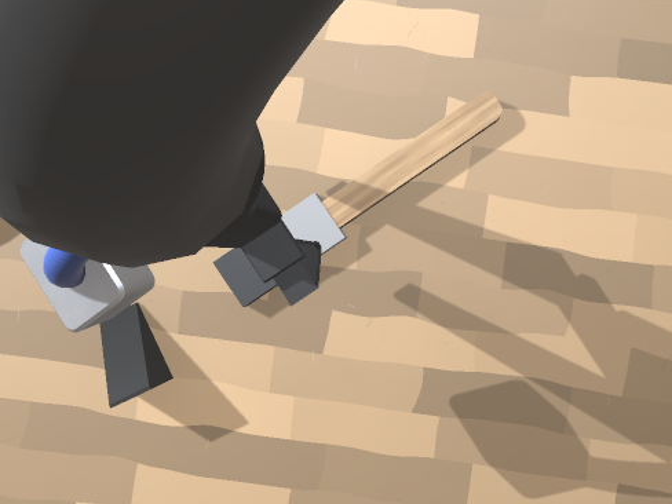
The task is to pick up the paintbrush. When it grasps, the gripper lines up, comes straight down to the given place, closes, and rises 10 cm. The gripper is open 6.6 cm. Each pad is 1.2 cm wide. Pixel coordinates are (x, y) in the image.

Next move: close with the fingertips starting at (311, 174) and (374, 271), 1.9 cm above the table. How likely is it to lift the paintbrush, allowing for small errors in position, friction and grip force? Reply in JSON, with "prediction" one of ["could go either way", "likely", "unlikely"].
{"prediction": "unlikely"}
